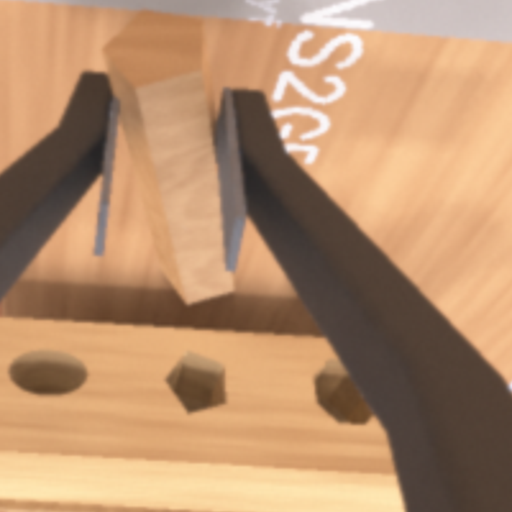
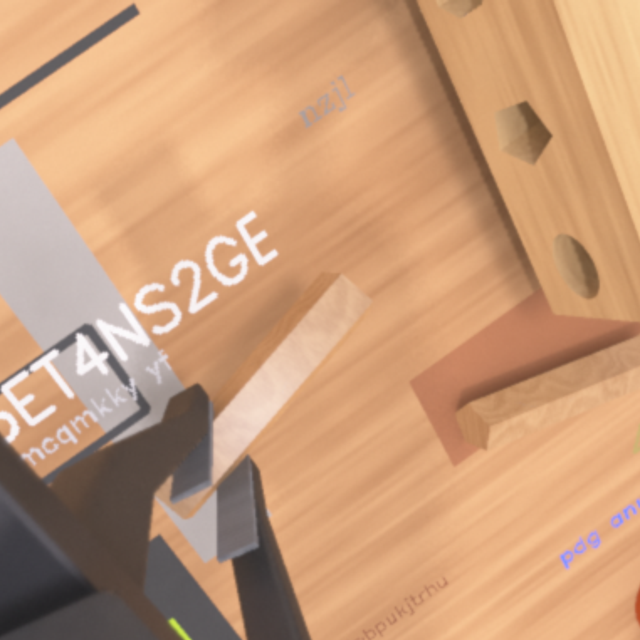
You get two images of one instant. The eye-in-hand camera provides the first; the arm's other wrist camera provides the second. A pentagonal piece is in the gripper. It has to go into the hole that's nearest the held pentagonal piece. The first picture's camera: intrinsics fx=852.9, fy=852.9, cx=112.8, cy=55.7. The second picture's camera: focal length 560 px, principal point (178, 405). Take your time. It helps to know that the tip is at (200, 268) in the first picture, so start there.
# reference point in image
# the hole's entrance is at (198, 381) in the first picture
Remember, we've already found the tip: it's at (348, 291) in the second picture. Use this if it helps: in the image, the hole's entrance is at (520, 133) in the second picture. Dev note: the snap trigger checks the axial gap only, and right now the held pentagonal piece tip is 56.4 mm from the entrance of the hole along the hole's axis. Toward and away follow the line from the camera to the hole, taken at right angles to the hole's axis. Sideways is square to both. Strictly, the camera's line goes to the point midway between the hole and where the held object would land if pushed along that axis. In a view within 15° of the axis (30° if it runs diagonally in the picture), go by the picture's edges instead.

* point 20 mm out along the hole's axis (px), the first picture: (209, 349)
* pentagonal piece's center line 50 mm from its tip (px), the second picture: (219, 441)
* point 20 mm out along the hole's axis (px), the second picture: (456, 180)
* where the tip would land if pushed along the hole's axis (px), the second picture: (526, 161)
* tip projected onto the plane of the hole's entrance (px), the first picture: (169, 373)
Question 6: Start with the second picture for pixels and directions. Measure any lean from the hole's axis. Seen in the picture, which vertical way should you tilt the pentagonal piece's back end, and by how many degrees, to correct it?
Up, 13°
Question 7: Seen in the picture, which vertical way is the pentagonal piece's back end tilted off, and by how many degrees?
Down, 13°
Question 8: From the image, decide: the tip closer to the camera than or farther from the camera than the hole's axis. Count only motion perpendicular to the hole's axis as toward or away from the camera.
farther
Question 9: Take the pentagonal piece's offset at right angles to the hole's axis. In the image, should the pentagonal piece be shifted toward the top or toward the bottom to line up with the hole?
Toward the top
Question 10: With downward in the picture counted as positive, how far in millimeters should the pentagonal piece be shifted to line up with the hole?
-6.5 mm
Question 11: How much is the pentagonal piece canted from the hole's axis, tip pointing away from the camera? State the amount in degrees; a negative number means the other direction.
-4
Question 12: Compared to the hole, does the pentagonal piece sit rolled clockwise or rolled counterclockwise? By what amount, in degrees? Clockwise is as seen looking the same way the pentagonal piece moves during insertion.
clockwise, 3°
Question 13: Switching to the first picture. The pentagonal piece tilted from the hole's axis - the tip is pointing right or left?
right
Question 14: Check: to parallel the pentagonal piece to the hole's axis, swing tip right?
no
